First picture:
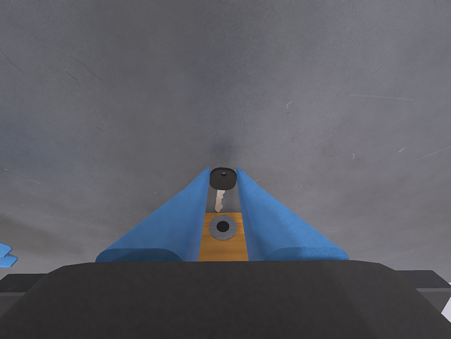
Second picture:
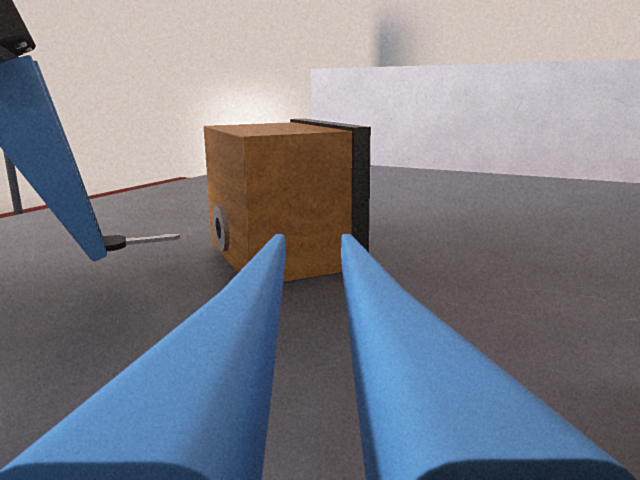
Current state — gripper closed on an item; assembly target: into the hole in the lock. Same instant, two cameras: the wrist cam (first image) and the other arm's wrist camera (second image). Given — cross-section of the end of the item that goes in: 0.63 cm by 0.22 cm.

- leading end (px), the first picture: (218, 211)
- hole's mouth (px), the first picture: (222, 226)
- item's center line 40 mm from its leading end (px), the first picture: (223, 177)
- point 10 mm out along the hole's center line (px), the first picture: (222, 220)
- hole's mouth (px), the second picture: (218, 228)
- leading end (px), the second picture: (180, 236)
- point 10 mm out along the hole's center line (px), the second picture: (200, 230)
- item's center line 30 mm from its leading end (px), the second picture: (121, 242)
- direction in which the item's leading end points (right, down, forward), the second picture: [0.95, -0.11, 0.29]
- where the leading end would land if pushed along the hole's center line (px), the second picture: (220, 231)
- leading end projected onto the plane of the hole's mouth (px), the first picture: (218, 225)

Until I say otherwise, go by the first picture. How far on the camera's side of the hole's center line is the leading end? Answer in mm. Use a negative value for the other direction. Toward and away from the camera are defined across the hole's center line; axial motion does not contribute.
-1

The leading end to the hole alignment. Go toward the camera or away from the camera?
toward

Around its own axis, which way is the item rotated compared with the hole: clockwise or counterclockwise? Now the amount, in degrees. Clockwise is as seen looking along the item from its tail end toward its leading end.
Can't tell exactly from this view: probably between 16 deg clockwise and 20 deg counterclockwise. I'd look again from closer, or from another side.

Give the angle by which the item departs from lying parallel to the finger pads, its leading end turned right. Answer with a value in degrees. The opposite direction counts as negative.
-6

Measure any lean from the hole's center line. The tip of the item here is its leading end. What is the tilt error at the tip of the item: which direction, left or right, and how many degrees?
Left, 6°

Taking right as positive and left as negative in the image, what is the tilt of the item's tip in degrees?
-6°
